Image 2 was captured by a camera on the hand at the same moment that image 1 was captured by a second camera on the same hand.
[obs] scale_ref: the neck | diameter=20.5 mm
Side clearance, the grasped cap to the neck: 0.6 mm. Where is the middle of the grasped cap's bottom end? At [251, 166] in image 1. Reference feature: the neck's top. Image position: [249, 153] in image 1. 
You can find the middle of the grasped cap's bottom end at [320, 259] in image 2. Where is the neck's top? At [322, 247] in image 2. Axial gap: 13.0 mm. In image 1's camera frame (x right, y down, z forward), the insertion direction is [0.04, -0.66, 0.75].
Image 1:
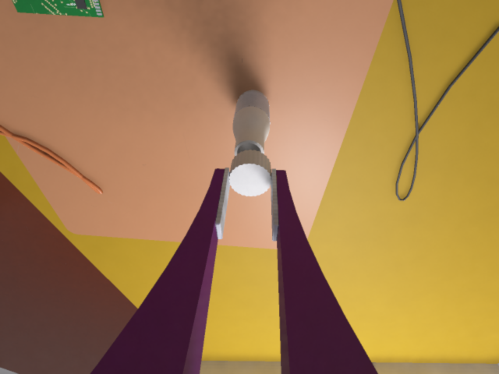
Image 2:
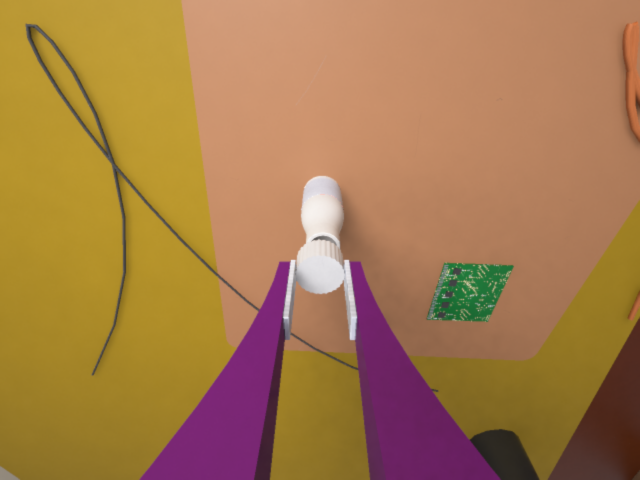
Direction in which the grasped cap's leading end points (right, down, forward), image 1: [0.04, -0.66, 0.75]
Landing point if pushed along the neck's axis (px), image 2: [320, 246]
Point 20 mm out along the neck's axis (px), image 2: [323, 268]
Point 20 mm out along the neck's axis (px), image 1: [247, 171]

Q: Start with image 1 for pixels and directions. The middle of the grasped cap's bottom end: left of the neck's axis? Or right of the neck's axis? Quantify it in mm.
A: Right, 1.8 mm

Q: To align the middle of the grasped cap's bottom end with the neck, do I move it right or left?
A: Left

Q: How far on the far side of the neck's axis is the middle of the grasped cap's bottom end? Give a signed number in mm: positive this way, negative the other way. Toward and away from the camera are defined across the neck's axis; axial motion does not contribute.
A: 1.1
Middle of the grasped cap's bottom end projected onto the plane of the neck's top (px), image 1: [251, 155]
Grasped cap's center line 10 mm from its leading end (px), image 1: [250, 176]
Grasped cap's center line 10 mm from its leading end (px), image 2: [319, 270]
